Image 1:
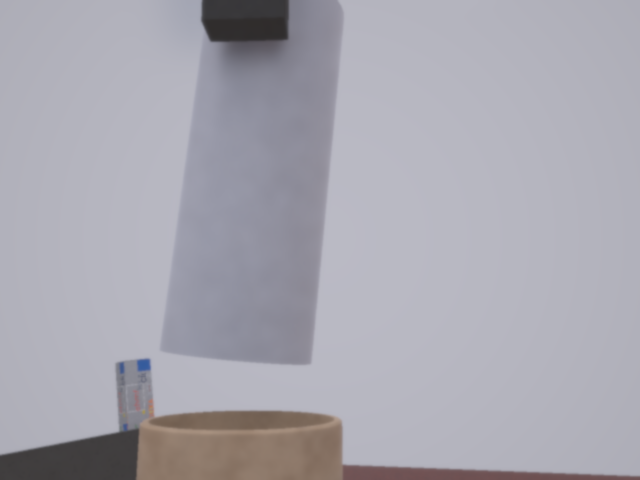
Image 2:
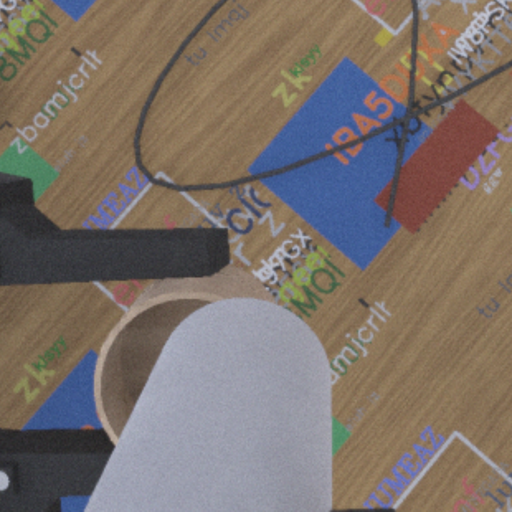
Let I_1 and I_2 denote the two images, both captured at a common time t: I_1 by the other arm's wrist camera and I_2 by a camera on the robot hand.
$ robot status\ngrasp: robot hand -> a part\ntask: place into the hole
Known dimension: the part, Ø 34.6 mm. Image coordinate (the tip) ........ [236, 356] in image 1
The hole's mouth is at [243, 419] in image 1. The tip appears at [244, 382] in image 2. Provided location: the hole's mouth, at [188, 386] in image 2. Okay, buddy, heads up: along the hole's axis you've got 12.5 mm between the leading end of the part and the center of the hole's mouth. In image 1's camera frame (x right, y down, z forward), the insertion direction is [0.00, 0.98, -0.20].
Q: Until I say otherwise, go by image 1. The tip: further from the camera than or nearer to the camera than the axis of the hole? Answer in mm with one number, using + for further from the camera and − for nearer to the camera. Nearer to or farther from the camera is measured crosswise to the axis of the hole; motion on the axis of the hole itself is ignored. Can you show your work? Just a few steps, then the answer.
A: Image 1: tip at [236, 356], hole at [243, 419]
Image 2: tip at [244, 382], hole at [188, 386]
Let g be the gap along the axis, d the offset away from image 1's camera, and s the offset to the right in image 1
s ≈ -1.8 mm
In image 1 it looks 13.7 mm out along the axis: 0.99 g + 0.1 d = 13.7
In image 2 it looks 9.9 mm across the axis (right is positive): 0.83 d + 0.55 s = 9.9
Solving: g = 12.5 mm, d = 13.1 mm
=> 13.1

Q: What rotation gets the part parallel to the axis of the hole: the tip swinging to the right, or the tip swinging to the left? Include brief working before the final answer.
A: Tip at [236, 356]
50 mm back along its center line: [260, 148]
If it were straight, that would be at [242, 149]
The difference has a component of 18.1 px to the right
At about 4.11 px/mm, that's 18.1 / 4.11 = 4.4 mm
Its rear end leans asin(4.4 / 50) = 5° that way, so its tip points to the left
=> Right

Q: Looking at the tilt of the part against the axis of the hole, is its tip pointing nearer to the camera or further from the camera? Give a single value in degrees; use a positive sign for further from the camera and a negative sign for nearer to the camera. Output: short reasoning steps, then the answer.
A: Tip at [236, 356]
50 mm back along its center line: [260, 148]
If it were straight, that would be at [242, 149]
The difference has a component of 3.8 px nearer to the camera
At about 1.44 px/mm, that's 3.8 / 1.44 = 2.6 mm
Its rear end leans asin(2.6 / 50) = 3° that way, so its tip points further from the camera
=> 3

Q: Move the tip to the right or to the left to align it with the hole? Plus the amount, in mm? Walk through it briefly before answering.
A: Tip at [236, 356], hole at [243, 419]
Gap along the axis ≈ 12.5 mm
Pushed straight in, it lands at [234, 413]
Its miss has a component of 8.5 px to the left
Scale that way ≈ 4.71 px/mm
Offset = 8.5 / 4.71 = 1.8 mm
=> 1.8 mm right
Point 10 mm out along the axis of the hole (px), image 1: [244, 368]
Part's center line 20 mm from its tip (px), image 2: [233, 427]
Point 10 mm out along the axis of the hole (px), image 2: [182, 401]
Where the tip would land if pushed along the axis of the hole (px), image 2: [247, 364]
